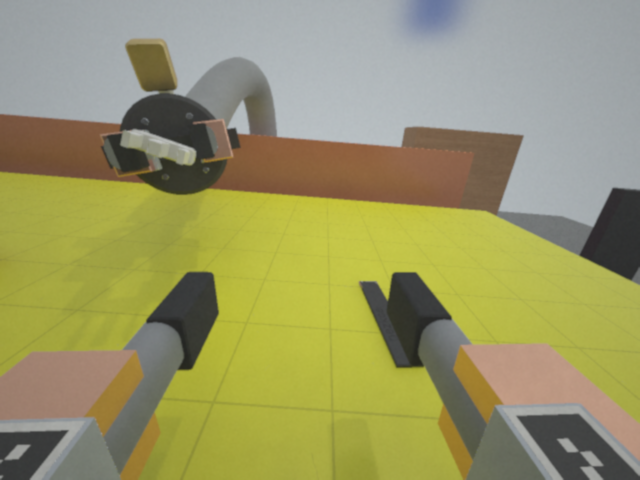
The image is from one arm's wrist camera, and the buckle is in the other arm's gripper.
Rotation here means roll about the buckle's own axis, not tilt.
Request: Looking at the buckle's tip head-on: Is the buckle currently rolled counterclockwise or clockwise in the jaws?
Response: Clockwise

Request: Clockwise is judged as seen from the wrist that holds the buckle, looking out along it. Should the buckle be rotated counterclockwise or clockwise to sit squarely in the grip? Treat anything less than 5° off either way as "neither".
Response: Clockwise
